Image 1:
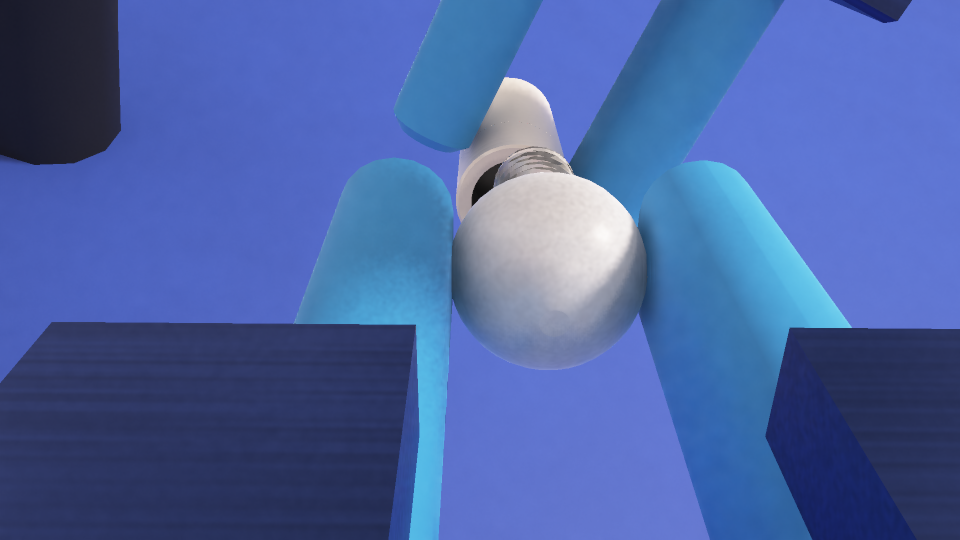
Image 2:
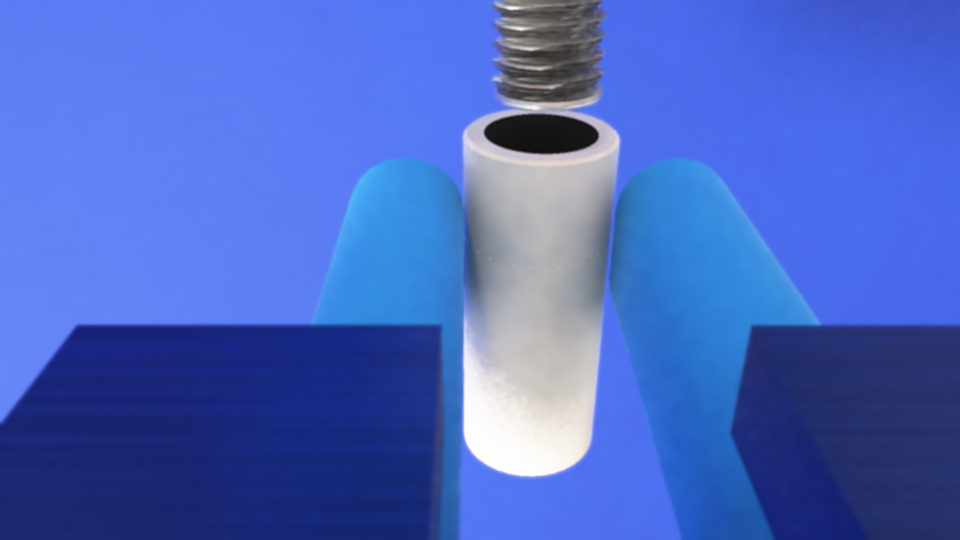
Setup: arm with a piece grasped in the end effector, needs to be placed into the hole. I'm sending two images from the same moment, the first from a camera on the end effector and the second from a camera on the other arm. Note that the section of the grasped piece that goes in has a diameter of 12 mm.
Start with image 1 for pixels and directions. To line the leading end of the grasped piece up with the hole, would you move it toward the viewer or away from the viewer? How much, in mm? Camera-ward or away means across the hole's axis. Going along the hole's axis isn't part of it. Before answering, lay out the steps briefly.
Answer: Image 1: leading end at [534, 183], hole at [514, 202]
Image 2: leading end at [547, 97], hole at [541, 132]
Let g be the gap along the axis, d the offset away from image 1's camera, and s the offset to the right in image 1
s ≈ 3.2 mm
In image 1 it looks -2.4 mm out along the axis: 0.36 g + 0.93 d - 0.03 s = -2.4
In image 2 it looks 3.7 mm out along the axis: 0.94 g + 0.27 d - 0.22 s = 3.7
Solving: g = 6.1 mm, d = -4.8 mm
Final answer: away, 4.8 mm

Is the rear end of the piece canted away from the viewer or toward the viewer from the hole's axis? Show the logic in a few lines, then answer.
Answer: Leading end at [534, 183]
30 mm back along its center line: [549, 287]
If it were straight, that would be at [549, 274]
The difference has a component of 13.4 px away from the viewer
At about 7.95 px/mm, that's 13.4 / 7.95 = 1.7 mm
Its rear end leans asin(1.7 / 30) = 3° that way, so its leading end points toward the viewer
Final answer: away
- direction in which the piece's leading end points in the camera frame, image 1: [0.00, -0.48, 0.88]
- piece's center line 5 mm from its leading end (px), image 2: [548, 50]
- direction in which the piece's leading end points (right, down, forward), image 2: [0.02, 0.89, 0.45]
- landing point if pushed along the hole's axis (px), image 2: [545, 151]
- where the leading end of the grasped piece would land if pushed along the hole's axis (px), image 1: [532, 170]

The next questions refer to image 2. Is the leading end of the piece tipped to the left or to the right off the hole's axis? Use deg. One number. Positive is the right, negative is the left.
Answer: 2

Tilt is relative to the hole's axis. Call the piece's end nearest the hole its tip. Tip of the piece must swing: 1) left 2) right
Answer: 1
